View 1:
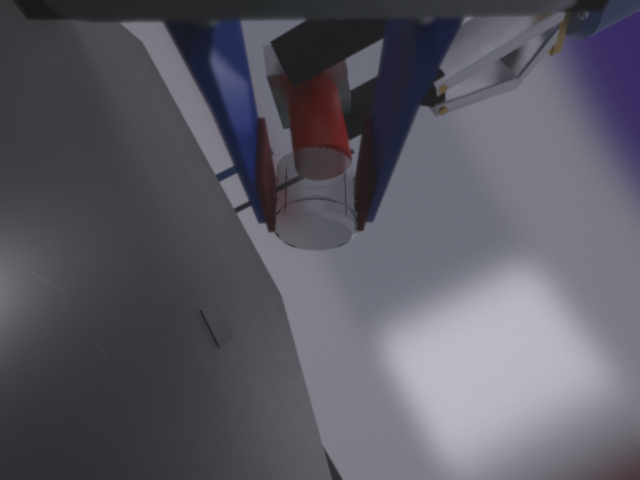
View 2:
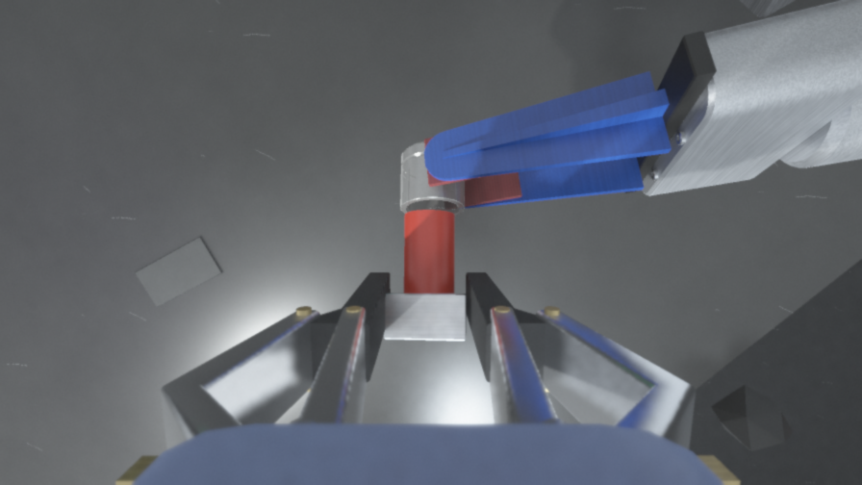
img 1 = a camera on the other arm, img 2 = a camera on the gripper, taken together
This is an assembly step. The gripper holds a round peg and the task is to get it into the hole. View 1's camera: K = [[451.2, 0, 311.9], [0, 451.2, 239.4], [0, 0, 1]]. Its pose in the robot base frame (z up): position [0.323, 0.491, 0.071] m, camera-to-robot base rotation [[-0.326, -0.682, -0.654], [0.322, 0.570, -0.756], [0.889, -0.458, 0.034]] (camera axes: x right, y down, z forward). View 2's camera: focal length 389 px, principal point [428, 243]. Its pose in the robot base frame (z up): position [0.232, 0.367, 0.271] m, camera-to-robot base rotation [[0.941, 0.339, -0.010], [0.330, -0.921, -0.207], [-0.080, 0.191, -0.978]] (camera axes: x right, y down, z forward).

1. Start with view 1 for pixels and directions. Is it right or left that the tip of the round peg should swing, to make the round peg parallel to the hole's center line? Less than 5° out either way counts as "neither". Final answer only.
Left
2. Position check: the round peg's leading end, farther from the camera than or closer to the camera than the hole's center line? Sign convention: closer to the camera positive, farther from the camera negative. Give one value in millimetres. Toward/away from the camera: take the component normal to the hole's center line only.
-1
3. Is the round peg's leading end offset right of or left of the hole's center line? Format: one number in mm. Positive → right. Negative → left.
3
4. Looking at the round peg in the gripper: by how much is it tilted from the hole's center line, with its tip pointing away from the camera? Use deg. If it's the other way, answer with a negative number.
-2
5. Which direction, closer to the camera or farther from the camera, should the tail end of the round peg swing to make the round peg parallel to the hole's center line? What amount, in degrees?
Closer, 2°
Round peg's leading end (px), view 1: [323, 163]
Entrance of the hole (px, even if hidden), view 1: [315, 170]
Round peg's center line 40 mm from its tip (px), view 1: [311, 89]
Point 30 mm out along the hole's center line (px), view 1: [315, 110]
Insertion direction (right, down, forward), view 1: [-0.01, 0.90, -0.43]
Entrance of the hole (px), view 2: [432, 209]
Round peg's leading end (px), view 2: [429, 215]
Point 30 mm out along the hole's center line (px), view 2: [432, 273]
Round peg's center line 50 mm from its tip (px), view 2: [428, 326]
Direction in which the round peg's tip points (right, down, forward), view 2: [0.01, -0.99, 0.12]
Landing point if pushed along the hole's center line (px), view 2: [429, 207]
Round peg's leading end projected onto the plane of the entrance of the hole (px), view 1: [323, 171]
